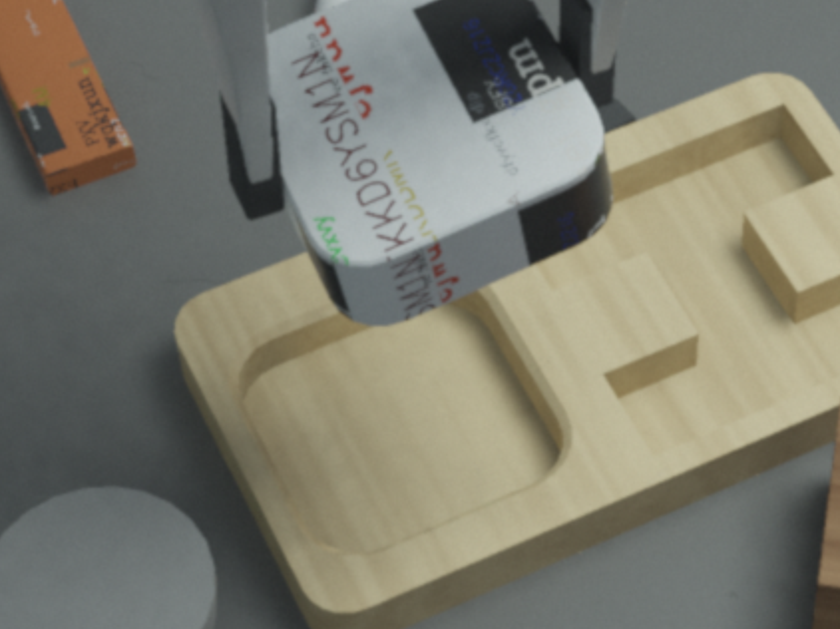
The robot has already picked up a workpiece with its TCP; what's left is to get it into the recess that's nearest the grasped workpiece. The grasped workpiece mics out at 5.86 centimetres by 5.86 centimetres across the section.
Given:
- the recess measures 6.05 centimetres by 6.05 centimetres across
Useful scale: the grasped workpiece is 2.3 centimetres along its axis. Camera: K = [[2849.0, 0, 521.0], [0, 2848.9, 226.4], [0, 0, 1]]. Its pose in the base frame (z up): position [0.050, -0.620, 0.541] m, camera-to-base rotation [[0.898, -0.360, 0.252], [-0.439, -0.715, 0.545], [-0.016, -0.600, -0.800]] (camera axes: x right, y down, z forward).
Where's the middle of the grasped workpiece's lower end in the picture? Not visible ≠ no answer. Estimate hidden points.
(434, 170)
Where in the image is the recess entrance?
(398, 405)
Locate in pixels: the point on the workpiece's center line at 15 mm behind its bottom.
(423, 127)
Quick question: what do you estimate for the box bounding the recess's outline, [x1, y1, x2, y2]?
[219, 256, 583, 565]
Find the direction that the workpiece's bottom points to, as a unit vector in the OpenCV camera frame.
[0.12, 0.53, 0.84]
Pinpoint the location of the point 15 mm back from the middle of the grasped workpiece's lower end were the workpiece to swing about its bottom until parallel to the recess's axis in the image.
(431, 122)
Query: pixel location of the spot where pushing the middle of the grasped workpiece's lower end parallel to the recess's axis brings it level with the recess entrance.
(450, 417)
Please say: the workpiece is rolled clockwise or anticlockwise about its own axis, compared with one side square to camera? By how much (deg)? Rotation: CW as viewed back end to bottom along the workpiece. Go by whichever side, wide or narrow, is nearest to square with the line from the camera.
10.7 degrees anticlockwise
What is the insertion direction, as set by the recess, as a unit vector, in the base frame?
[0.00, 0.00, -1.00]
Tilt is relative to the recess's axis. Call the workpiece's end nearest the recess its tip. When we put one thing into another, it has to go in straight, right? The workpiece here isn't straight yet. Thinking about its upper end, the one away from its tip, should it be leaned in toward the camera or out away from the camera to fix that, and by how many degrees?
Out away from the camera, 4.1 degrees.
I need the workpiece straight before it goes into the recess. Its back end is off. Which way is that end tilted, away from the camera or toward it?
Toward the camera.
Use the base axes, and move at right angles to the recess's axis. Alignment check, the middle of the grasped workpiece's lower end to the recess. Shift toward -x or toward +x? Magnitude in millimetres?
8.8 mm -x
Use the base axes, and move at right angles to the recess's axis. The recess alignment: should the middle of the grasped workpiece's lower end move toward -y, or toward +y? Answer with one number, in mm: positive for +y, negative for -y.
8.1
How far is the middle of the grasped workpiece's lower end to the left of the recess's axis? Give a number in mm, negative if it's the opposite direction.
-11.1
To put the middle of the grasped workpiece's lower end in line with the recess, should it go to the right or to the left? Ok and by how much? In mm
11.1 mm left
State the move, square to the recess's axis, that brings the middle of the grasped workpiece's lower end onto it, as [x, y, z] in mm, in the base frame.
[-8.8, 8.1, 0.0]
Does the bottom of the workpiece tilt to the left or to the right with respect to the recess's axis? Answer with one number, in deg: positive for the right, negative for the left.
6.2
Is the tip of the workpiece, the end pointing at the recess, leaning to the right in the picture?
Yes
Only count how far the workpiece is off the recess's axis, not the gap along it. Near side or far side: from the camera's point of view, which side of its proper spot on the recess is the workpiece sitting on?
Near side
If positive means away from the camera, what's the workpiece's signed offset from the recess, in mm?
-4.4 mm
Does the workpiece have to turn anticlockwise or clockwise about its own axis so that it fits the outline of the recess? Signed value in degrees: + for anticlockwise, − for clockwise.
2.6
